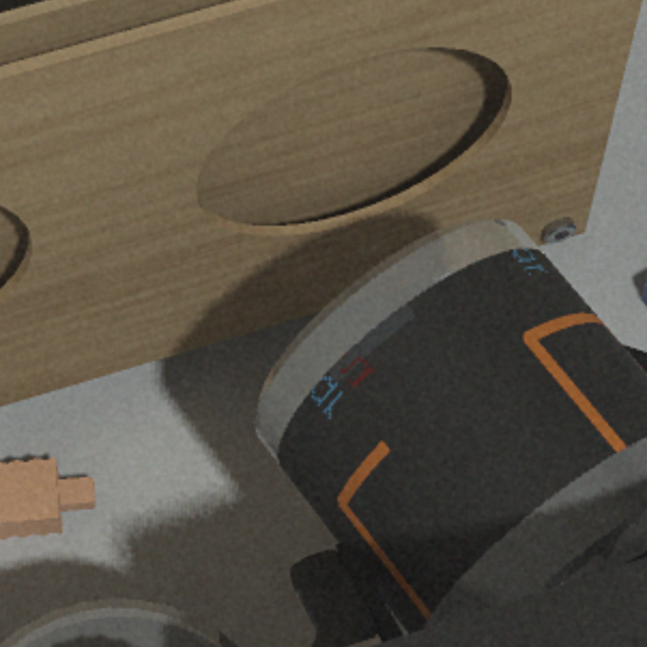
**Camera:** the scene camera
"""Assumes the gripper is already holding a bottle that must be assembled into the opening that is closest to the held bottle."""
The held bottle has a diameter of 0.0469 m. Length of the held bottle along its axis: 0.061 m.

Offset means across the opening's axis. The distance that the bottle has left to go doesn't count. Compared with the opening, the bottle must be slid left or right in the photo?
Right

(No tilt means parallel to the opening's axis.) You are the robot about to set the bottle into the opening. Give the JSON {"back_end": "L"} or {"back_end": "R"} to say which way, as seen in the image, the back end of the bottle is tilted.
{"back_end": "R"}

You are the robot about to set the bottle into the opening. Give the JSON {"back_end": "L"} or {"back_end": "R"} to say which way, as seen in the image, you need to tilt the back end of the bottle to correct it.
{"back_end": "L"}

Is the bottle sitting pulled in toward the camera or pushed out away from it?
Pulled in toward the camera, 2 mm.
